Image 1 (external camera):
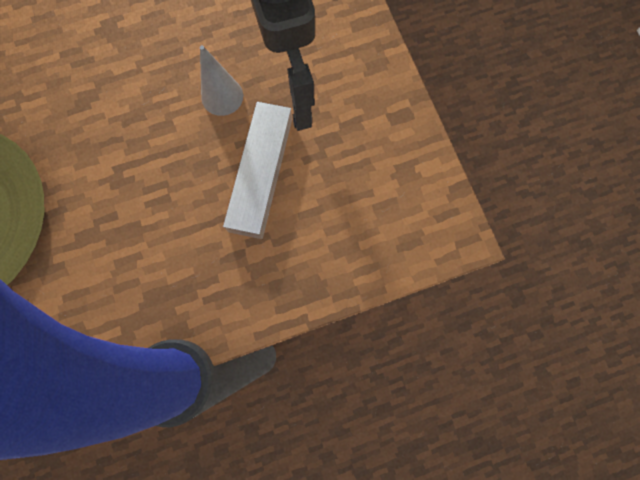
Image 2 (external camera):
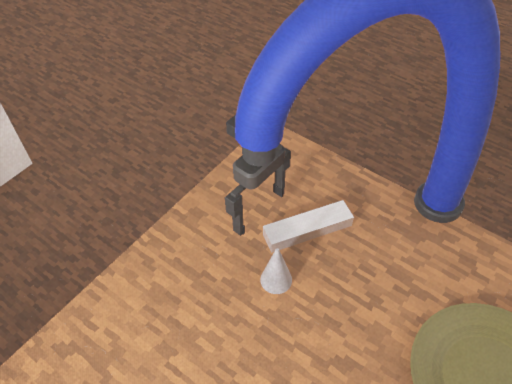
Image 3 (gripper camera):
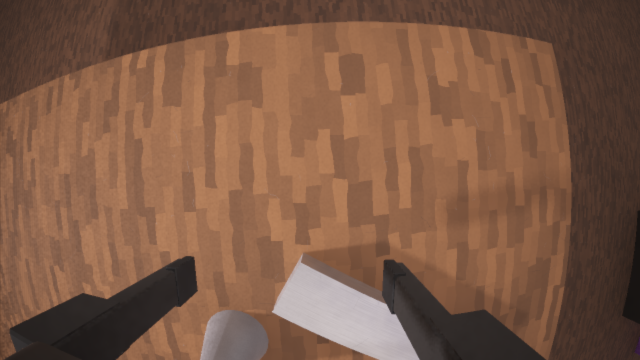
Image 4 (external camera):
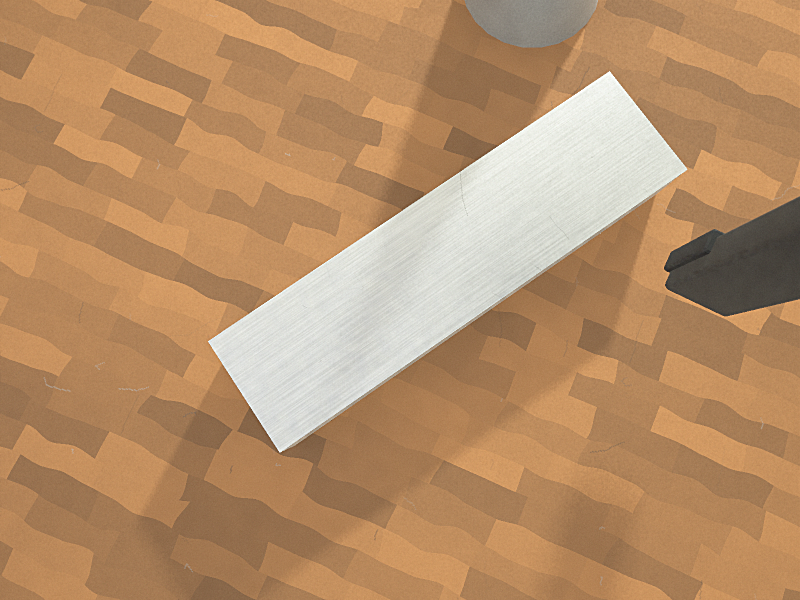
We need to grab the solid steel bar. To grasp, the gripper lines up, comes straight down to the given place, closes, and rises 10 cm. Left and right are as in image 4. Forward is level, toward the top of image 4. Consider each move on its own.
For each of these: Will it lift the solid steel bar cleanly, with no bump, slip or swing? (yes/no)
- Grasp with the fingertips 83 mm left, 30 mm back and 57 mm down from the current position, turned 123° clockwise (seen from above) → yes
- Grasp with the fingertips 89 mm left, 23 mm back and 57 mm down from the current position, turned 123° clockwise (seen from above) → yes
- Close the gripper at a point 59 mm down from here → no
